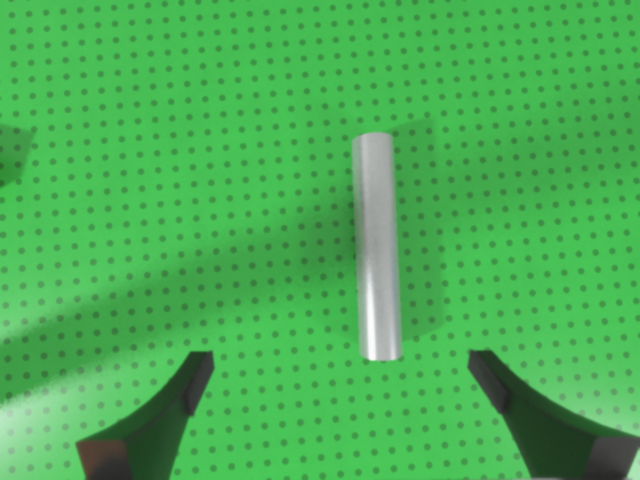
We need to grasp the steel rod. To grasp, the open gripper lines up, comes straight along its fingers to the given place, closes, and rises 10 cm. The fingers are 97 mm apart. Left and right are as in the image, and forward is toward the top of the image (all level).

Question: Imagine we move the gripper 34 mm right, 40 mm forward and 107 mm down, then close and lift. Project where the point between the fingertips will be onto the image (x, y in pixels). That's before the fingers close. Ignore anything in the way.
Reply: (375, 254)

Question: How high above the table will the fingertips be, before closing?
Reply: 34 mm

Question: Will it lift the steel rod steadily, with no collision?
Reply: No.

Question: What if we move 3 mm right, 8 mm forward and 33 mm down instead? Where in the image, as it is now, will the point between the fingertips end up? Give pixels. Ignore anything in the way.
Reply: (341, 318)

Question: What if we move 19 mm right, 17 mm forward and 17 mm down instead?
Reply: (381, 306)
